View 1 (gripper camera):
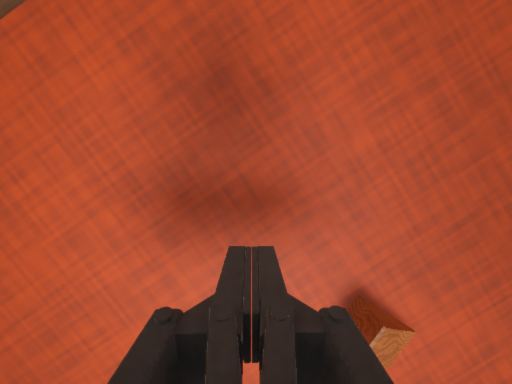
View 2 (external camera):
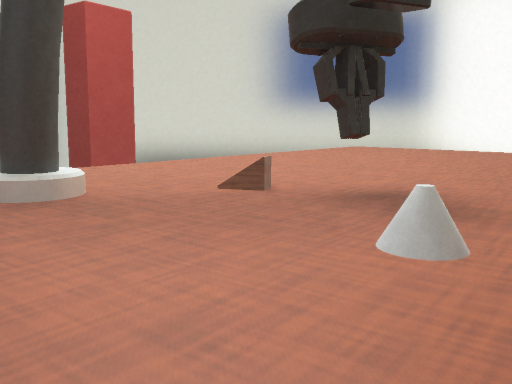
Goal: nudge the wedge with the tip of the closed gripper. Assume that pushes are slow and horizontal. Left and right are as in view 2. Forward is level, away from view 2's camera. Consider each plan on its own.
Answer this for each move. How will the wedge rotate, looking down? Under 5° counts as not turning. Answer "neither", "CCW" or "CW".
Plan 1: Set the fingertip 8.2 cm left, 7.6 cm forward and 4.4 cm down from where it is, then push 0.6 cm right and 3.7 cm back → CW
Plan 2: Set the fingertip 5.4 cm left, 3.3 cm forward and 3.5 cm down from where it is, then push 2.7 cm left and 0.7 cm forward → CCW
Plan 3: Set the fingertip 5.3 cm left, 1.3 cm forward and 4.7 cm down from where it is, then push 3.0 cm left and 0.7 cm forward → CW
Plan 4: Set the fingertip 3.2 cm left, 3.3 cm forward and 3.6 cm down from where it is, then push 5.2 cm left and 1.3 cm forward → CCW
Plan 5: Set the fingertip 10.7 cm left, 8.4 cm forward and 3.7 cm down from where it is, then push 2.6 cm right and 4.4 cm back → CW
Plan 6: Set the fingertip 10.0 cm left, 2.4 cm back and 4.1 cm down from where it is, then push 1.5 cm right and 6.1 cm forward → CCW
